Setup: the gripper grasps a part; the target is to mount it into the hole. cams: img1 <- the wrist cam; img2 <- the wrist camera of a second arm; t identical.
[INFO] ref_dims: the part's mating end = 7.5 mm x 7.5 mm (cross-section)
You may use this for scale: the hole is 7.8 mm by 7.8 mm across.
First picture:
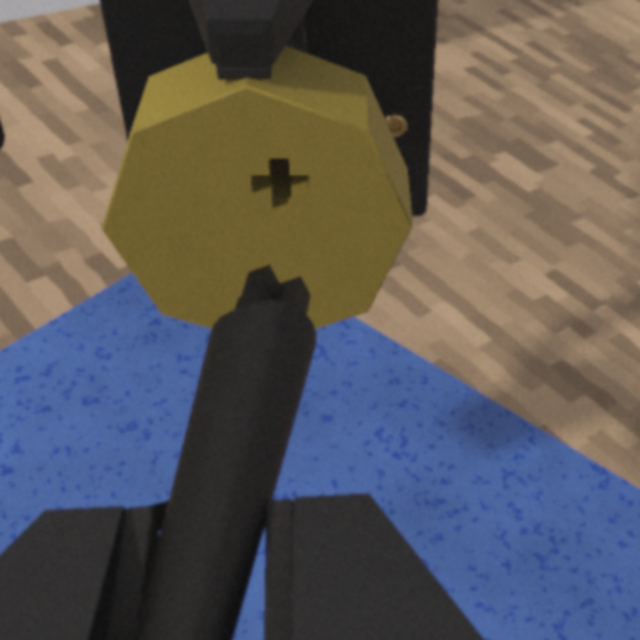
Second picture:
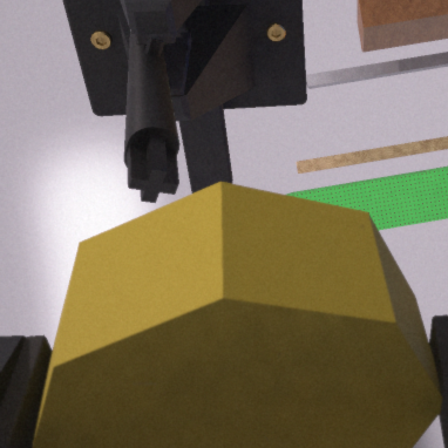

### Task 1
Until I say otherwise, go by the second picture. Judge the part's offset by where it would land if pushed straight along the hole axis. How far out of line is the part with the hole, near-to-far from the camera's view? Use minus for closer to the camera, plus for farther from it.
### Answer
+2.4 mm
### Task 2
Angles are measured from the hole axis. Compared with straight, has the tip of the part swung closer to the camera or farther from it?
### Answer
farther
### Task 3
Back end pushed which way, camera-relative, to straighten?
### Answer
Away from the camera.
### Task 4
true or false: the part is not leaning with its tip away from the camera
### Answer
false
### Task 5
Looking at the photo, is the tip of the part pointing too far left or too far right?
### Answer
It's pointing too far right.
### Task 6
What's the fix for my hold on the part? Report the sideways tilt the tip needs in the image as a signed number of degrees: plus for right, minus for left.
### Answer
-5.8°
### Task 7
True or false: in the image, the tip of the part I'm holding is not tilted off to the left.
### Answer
True
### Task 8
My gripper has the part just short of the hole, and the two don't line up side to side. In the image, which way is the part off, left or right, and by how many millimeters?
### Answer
Left, 5.6 mm
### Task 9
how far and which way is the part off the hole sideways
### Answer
5.6 mm left
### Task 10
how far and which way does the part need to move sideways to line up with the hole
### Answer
5.6 mm right
